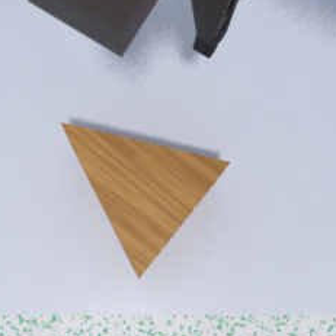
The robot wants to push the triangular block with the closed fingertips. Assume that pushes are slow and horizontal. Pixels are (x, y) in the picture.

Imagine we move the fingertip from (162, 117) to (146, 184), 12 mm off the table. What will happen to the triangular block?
It slides along with almost no turn.
